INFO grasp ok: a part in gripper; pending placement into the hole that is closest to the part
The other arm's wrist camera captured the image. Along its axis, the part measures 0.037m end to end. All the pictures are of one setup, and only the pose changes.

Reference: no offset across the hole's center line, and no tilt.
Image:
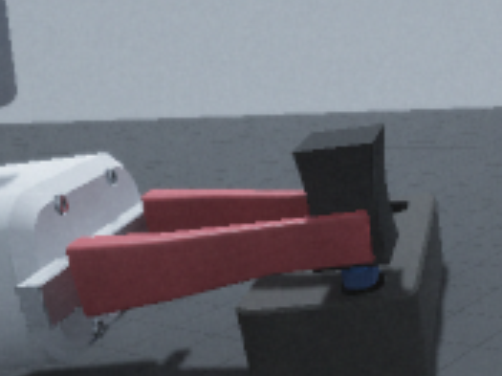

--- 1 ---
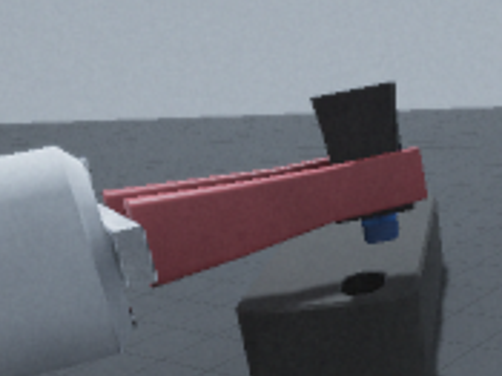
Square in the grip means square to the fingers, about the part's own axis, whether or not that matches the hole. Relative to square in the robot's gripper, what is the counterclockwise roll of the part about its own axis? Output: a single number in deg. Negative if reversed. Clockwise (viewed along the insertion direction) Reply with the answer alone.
-24.1
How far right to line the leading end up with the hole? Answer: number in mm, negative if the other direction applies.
-7.2
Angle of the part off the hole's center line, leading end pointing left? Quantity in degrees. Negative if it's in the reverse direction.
-2.8
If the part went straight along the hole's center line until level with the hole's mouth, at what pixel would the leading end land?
(388, 279)
